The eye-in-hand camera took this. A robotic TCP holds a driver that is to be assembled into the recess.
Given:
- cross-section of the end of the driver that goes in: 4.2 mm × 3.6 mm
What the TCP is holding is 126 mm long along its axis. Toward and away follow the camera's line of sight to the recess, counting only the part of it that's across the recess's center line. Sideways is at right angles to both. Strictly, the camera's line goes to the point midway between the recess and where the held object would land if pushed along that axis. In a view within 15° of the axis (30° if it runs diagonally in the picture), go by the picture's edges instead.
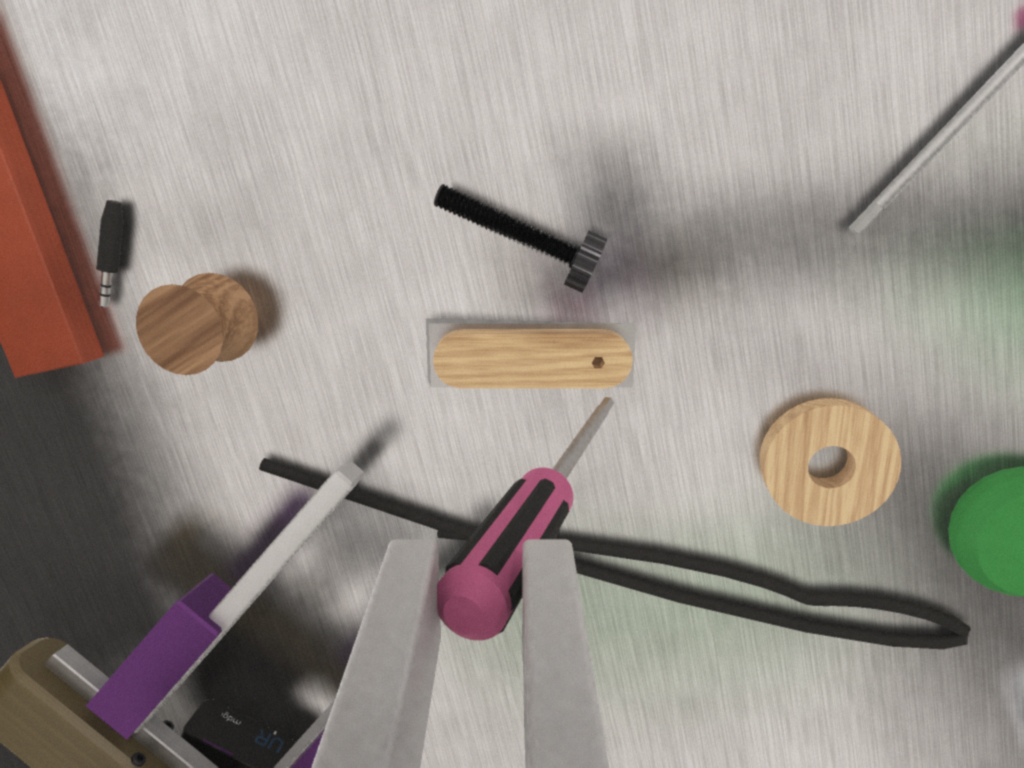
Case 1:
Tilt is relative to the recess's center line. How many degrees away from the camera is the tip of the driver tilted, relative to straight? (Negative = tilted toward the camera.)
9°
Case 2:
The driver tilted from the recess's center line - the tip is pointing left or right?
right
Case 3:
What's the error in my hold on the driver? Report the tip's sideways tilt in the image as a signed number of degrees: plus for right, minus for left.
16°
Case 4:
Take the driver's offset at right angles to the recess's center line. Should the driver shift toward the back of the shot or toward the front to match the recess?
Toward the front
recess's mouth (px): (598, 362)
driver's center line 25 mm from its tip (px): (592, 425)
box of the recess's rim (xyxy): [591, 357, 604, 368]
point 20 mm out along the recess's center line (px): (605, 378)
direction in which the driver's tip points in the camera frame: [0.31, -0.24, 0.92]
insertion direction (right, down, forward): [0.00, -0.28, 0.96]
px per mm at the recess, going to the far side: 2.9
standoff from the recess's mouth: 12.3 mm
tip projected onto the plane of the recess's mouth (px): (603, 391)
